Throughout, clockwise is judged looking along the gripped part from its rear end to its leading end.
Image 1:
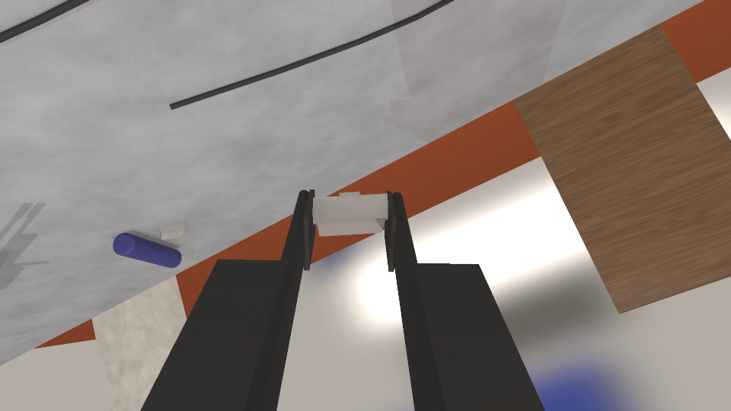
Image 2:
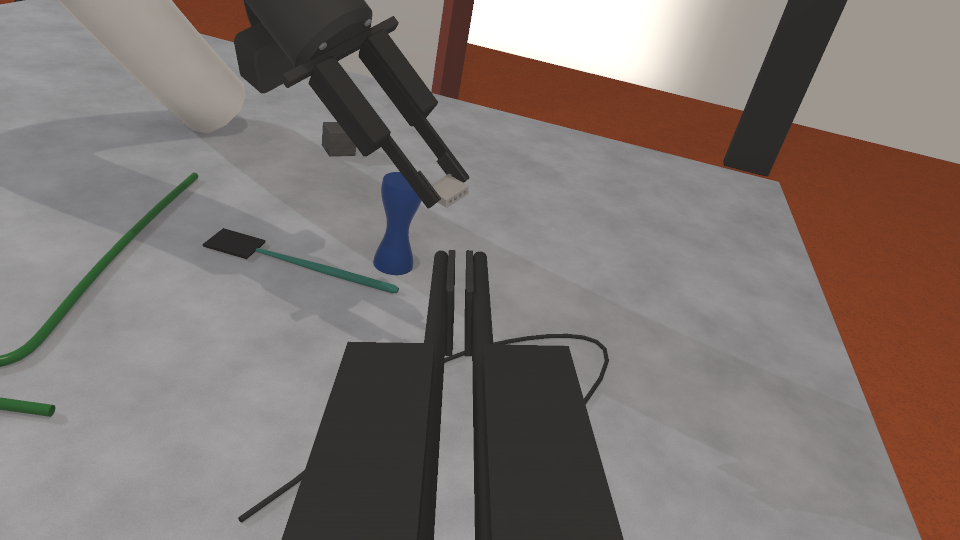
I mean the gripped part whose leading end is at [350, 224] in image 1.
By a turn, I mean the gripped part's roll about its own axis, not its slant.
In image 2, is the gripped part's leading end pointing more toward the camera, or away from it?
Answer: Toward
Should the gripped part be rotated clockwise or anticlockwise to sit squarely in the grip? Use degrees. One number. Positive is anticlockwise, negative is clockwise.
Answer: -5
